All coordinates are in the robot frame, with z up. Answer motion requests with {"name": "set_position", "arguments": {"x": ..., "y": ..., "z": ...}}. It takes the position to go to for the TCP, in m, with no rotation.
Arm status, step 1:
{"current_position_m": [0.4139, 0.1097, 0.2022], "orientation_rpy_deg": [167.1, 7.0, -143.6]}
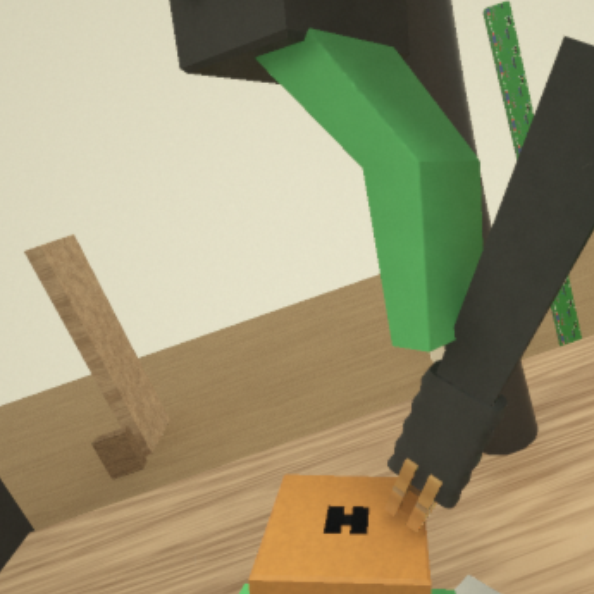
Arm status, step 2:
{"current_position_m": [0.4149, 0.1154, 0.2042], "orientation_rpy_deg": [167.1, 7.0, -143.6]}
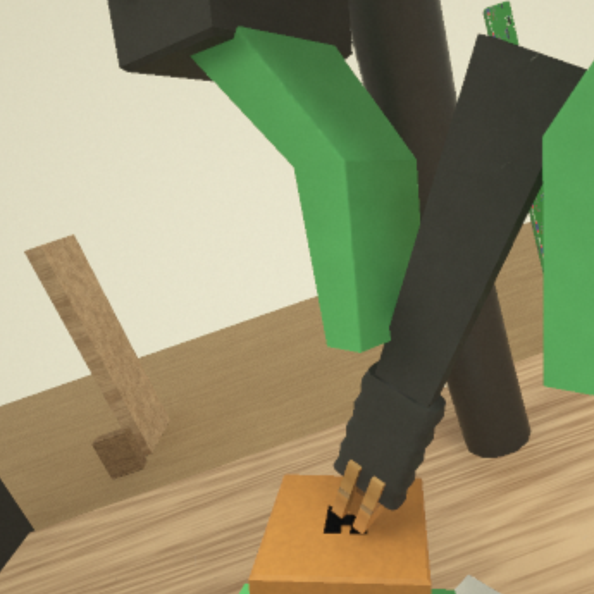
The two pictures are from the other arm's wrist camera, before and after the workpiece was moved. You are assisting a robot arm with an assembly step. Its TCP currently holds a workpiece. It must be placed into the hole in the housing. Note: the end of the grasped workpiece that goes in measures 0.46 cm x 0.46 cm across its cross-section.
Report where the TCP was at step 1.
[0.4139, 0.1097, 0.2022]
